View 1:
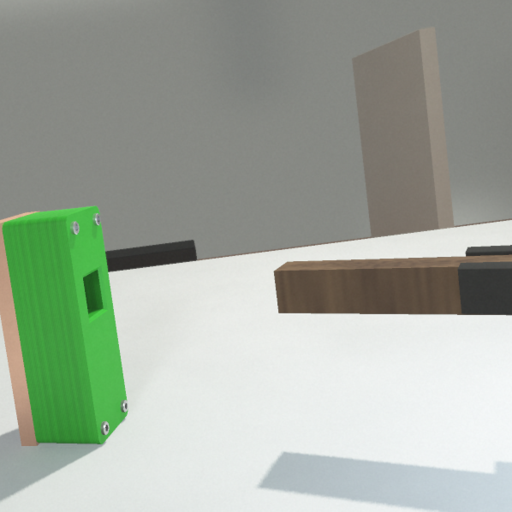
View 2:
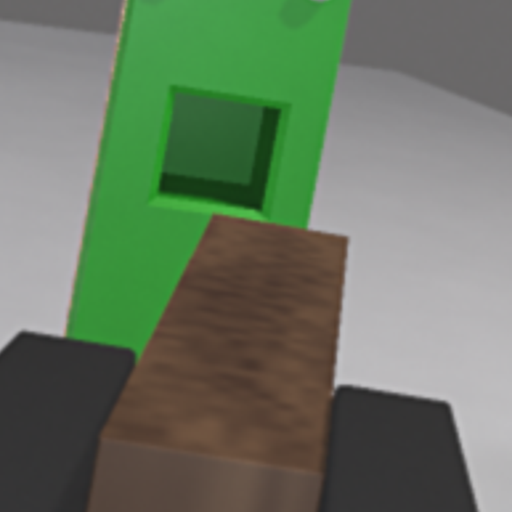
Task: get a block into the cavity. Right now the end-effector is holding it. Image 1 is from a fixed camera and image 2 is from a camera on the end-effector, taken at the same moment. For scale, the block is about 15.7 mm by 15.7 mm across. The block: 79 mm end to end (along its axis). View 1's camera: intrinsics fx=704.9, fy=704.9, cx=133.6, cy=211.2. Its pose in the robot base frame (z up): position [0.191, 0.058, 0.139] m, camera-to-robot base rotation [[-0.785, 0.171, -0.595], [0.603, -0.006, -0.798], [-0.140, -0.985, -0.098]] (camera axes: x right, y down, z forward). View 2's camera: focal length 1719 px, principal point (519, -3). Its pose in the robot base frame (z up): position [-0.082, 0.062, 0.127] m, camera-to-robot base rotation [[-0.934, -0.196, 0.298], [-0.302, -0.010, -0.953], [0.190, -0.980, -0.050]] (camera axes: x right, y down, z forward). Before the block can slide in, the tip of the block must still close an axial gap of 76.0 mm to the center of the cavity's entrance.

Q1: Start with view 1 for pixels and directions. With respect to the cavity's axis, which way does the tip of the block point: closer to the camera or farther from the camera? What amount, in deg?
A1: farther, 9.7°
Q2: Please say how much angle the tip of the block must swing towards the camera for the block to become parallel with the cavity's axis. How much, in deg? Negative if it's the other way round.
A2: +9.7
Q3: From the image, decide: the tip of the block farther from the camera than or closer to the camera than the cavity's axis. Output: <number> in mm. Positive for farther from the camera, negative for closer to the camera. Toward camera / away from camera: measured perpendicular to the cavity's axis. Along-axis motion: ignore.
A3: +0.3
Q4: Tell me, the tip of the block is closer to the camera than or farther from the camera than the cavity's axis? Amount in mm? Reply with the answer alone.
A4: farther, 0.3 mm
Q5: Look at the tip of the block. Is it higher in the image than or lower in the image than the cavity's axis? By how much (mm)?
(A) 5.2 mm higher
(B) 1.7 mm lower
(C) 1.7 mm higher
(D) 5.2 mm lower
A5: B
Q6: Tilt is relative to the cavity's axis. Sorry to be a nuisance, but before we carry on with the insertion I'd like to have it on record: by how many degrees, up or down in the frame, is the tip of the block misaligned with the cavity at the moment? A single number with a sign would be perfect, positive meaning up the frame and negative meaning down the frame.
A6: +2.6°
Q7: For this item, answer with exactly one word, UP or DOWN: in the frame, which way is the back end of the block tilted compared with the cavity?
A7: DOWN
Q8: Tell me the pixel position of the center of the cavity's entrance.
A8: (95, 293)
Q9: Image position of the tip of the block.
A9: (282, 286)
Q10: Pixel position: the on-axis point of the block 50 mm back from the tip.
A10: (426, 285)
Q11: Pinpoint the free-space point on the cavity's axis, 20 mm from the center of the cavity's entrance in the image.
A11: (141, 290)
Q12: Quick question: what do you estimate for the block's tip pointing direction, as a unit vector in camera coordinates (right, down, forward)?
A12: [-0.86, 0.06, 0.51]
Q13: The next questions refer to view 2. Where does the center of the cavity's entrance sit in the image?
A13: (220, 154)
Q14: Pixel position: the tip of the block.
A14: (269, 290)
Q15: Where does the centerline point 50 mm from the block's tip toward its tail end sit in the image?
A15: (229, 430)
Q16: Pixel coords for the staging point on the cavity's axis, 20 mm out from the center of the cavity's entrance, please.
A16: (230, 179)
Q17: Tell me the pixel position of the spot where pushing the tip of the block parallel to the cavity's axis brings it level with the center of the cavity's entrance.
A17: (217, 164)
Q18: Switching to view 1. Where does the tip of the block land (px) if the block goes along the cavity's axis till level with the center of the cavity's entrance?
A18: (96, 297)
